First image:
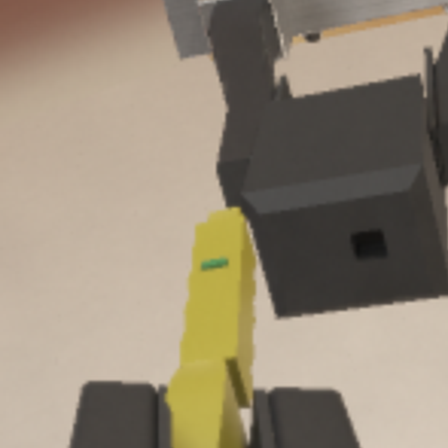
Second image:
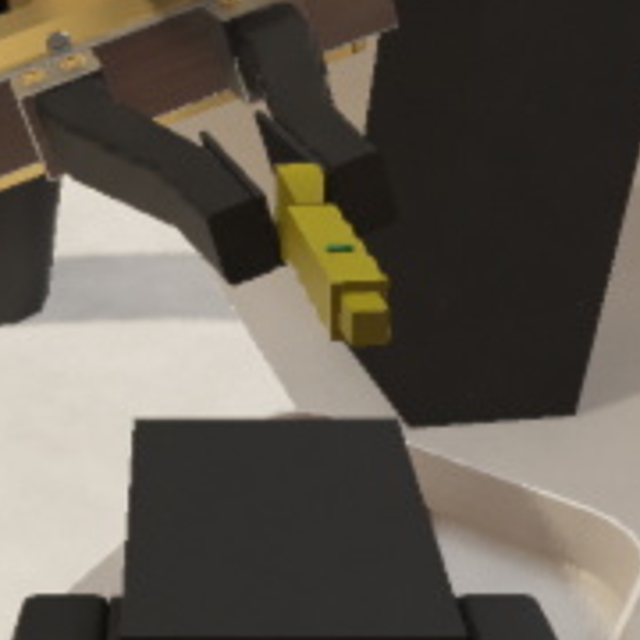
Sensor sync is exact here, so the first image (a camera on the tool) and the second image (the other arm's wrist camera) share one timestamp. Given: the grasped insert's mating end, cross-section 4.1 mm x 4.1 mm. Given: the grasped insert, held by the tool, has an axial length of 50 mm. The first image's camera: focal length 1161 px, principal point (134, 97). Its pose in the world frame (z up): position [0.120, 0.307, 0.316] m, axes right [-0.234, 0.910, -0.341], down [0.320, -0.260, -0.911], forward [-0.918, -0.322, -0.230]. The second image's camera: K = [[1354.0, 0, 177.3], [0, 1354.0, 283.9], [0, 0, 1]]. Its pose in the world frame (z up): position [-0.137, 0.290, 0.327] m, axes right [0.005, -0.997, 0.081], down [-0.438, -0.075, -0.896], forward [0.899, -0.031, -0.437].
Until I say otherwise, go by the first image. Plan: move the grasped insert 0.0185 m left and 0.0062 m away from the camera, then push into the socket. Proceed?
Not yet. That move goes the wrong way. Swing the grasped insert's back end 6° left, pivoting on its tip. Move the grasped insert 0.0185 m right and 0.0062 m away from the camera. Then push it straight in.
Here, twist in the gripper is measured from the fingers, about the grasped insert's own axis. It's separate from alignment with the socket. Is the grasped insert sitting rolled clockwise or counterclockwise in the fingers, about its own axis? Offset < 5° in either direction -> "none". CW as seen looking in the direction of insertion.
counterclockwise
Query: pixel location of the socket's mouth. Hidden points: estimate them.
(369, 245)
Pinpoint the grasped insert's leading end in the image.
(227, 222)
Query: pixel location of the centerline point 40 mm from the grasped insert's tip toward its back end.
(212, 428)
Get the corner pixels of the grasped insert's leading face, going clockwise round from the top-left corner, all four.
(207, 211), (239, 205), (247, 233), (215, 239)
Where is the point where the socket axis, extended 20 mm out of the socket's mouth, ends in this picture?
(364, 327)
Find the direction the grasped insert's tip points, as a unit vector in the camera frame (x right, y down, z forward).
[0.11, -0.39, 0.91]
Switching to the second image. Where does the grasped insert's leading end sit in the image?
(370, 328)
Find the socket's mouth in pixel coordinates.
(228, 493)
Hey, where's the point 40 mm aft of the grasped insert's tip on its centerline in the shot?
(300, 214)
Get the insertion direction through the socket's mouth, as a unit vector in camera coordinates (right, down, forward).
[0.00, 0.38, -0.92]
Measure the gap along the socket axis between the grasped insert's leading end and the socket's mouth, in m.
0.0118 m
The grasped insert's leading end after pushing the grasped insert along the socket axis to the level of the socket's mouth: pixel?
(386, 379)
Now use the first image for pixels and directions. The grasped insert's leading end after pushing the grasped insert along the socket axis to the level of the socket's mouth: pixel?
(239, 181)
